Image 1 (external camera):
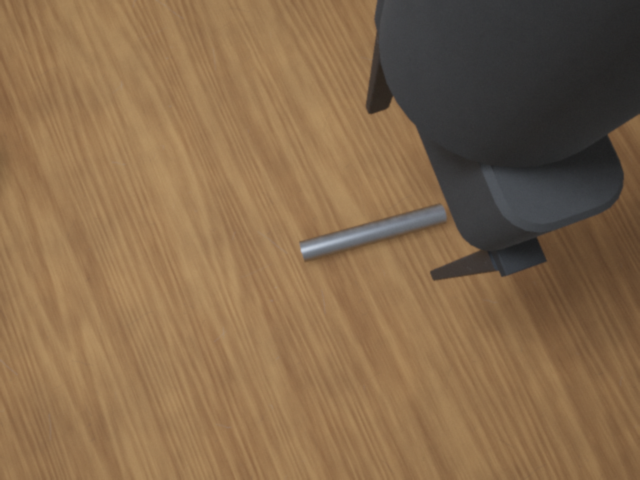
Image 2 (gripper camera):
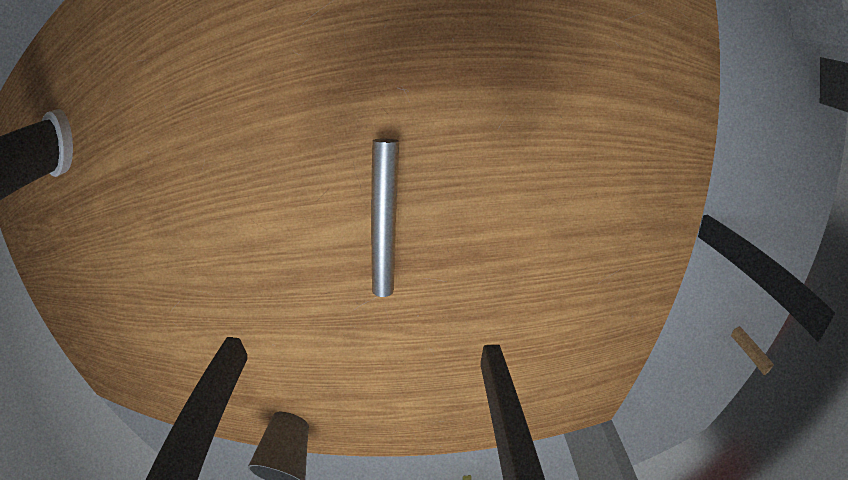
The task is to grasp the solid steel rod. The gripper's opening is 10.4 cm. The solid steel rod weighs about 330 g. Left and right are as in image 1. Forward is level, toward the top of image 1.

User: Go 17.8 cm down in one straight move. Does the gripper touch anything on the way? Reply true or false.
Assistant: true
